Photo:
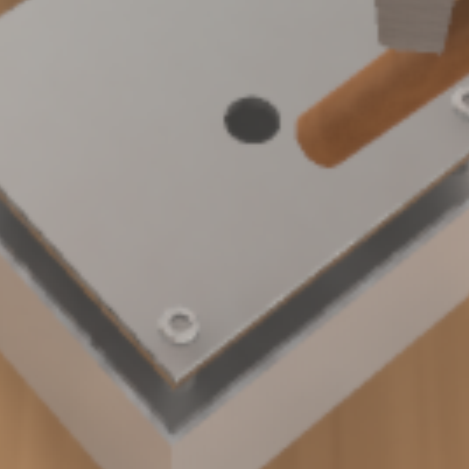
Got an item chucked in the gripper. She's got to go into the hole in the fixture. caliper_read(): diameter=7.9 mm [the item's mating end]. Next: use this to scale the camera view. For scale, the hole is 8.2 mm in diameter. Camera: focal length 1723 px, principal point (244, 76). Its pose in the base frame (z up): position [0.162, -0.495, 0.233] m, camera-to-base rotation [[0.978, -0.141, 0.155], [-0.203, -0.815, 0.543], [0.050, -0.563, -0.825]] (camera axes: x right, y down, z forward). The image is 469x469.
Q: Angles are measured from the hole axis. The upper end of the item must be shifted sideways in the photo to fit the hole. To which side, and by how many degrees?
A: Left, 30°
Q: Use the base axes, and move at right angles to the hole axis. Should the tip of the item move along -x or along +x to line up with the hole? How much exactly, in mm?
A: 3 mm -x
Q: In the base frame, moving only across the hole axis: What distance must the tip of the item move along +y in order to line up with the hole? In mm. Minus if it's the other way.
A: +22
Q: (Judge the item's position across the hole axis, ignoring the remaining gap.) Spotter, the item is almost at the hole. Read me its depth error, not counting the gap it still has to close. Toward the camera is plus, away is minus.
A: +20 mm
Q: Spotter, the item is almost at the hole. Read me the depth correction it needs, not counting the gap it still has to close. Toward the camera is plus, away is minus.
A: -20 mm
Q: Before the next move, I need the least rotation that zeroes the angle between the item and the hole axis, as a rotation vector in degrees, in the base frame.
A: [-8, -29, 0]
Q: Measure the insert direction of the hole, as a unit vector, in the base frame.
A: [0.00, 0.00, -1.00]
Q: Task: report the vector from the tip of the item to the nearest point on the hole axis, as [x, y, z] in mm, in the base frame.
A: [-2.6, 22.0, 0.0]
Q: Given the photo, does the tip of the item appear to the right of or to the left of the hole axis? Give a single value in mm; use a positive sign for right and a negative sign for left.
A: +9
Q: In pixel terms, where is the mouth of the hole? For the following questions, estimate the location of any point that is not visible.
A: (252, 120)
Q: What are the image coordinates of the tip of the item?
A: (321, 138)
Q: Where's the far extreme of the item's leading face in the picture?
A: (323, 112)
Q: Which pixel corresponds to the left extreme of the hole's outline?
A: (224, 116)
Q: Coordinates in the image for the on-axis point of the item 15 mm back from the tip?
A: (394, 86)
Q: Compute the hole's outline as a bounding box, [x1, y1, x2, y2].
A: [224, 96, 280, 144]
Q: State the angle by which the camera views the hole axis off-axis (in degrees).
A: 33
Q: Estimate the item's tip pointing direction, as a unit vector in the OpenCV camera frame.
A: [-0.55, 0.44, 0.71]
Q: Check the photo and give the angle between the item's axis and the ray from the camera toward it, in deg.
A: 45
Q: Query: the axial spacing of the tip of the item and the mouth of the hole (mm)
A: 29
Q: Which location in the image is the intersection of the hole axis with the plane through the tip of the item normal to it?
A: (264, 2)
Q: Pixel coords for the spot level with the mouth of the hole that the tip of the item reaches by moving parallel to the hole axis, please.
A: (303, 248)
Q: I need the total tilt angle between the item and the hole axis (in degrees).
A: 30
